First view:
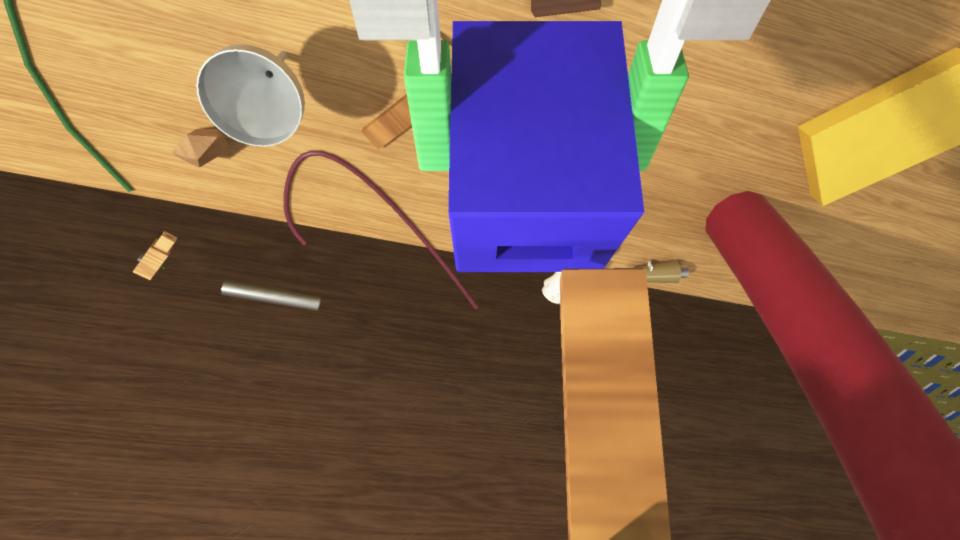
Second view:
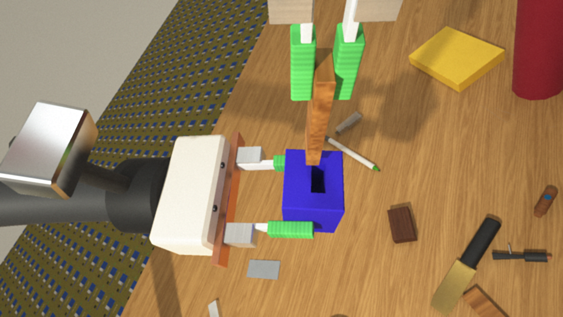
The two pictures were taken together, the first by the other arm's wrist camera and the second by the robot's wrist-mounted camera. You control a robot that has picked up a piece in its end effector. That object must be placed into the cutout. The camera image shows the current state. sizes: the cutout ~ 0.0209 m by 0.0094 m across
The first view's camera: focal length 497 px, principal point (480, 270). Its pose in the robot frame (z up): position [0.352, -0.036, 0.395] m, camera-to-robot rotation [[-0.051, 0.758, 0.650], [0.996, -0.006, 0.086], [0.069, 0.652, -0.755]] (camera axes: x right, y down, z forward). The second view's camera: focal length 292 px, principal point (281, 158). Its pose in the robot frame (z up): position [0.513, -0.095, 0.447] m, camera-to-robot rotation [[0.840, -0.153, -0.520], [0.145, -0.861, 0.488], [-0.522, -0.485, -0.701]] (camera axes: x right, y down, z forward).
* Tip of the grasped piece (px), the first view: (600, 273)
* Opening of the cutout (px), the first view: (536, 252)
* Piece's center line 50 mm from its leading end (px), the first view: (614, 493)
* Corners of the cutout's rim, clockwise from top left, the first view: (497, 246), (579, 246), (573, 259), (495, 259)
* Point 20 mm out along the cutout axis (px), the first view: (539, 327)
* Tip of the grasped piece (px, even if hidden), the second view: (311, 151)
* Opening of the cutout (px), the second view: (318, 177)
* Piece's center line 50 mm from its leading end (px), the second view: (318, 105)
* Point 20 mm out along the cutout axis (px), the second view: (321, 164)
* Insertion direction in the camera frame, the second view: [0.03, 0.47, 0.88]
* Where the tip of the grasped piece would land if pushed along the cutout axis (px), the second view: (310, 157)
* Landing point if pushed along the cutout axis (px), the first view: (598, 245)
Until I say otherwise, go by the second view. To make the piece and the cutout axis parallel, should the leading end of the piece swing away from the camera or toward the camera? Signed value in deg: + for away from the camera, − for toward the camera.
-1
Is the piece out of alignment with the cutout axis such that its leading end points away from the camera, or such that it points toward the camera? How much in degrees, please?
Away, 1°
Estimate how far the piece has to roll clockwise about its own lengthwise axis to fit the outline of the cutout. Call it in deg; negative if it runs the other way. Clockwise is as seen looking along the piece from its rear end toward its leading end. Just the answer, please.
4
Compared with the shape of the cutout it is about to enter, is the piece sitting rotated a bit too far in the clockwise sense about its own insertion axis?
No
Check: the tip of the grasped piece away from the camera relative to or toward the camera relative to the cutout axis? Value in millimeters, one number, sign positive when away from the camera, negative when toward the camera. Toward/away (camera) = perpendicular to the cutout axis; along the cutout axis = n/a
14
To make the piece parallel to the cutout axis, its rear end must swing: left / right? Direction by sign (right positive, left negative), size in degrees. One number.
-1
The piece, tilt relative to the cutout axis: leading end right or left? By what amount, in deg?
Left, 1°
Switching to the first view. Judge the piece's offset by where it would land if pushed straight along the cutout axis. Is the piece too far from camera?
No
